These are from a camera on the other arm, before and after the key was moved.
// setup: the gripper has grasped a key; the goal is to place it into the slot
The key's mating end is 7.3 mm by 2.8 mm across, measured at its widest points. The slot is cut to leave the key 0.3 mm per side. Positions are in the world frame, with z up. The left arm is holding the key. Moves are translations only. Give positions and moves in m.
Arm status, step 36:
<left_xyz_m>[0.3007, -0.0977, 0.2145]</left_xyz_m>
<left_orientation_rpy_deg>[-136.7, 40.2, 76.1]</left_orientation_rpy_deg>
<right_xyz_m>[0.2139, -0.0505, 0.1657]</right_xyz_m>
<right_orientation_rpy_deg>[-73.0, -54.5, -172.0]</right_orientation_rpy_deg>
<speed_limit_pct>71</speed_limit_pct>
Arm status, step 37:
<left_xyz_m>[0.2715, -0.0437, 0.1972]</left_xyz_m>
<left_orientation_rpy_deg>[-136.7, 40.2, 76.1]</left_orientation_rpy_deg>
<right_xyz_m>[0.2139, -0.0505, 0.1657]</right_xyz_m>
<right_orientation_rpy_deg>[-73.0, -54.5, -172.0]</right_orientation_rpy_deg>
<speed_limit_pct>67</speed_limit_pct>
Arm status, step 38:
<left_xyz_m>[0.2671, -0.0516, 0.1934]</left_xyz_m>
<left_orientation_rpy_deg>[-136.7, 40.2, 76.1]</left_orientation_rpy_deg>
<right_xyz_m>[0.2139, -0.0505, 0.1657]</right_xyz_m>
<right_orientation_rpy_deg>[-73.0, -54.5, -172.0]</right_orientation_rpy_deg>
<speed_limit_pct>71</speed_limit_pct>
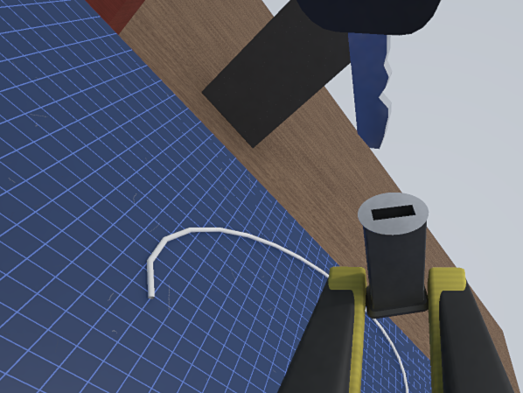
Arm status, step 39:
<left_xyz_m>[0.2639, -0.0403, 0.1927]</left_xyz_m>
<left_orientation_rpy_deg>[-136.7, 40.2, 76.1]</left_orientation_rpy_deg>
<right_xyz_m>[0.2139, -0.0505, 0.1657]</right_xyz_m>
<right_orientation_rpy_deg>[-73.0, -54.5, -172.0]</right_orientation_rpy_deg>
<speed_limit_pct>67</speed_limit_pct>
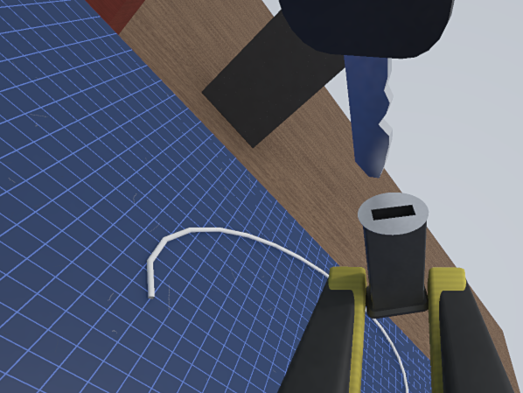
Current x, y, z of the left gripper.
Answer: [0.2639, -0.0403, 0.1927]
